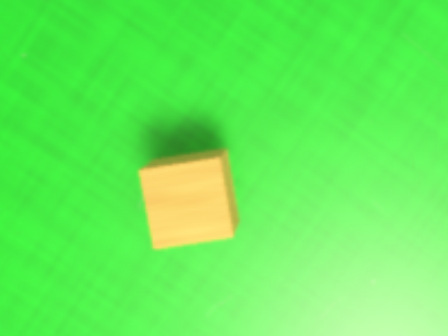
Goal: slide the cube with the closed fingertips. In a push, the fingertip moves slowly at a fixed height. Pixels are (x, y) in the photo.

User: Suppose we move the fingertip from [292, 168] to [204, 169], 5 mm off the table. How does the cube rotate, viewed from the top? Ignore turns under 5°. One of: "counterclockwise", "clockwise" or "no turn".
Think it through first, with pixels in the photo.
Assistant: In the photo, it goes mostly left.
The center of mass is at [191, 197]. Projected to the push's height, it's at [194, 193].
The push's line passes above the center of mass.
Pushing left, above the center of mass, turns it counterclockwise.
Answer: counterclockwise
